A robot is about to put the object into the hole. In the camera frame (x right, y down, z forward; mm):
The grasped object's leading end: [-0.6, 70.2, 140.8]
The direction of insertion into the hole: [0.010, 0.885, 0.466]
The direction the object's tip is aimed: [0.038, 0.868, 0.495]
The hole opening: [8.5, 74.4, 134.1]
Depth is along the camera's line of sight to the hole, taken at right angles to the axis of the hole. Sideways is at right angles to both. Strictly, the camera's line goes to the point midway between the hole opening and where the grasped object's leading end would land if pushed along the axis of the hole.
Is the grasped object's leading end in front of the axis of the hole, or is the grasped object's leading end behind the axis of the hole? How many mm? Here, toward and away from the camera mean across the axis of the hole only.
Behind, 8 mm
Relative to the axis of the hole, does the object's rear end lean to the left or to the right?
Left
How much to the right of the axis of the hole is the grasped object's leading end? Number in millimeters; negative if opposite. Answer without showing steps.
-9
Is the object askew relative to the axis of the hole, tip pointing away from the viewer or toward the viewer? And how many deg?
Away, 2°
